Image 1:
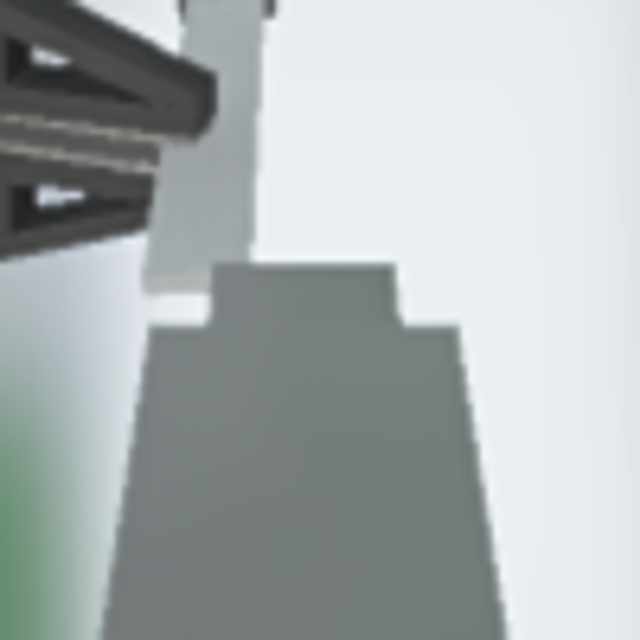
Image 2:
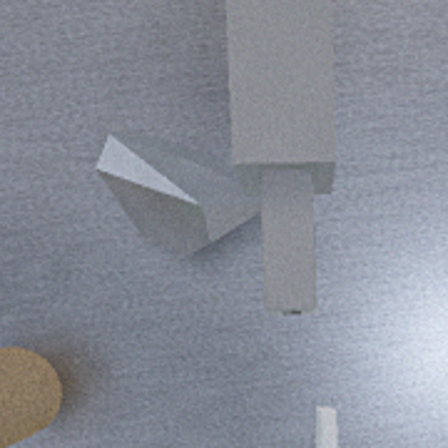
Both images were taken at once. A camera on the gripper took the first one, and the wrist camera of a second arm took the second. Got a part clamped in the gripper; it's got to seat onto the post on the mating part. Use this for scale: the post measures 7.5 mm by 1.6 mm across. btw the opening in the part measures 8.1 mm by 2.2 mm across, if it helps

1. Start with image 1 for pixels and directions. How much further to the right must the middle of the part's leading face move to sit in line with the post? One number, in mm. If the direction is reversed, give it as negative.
-7

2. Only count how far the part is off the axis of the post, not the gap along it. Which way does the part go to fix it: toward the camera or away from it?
Away from the camera, 4 mm.

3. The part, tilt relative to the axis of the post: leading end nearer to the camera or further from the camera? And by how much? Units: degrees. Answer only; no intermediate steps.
Further, 1°

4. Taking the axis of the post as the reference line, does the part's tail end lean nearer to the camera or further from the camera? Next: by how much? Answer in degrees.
Nearer, 1°

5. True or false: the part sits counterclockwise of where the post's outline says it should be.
False.

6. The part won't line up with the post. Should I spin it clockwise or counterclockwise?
Spin it 4° counterclockwise.
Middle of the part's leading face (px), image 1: (304, 301)
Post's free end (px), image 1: (196, 283)
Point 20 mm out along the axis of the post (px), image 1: (181, 420)
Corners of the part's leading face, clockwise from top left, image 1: (211, 260), (396, 259), (395, 341), (213, 342)
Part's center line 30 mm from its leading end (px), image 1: (304, 544)
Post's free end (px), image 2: (325, 409)
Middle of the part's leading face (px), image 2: (291, 313)
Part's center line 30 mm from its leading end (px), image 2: (281, 35)
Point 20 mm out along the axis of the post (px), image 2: (321, 218)
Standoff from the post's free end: 11 mm
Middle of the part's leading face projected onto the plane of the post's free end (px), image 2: (294, 405)
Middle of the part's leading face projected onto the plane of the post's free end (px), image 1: (303, 235)
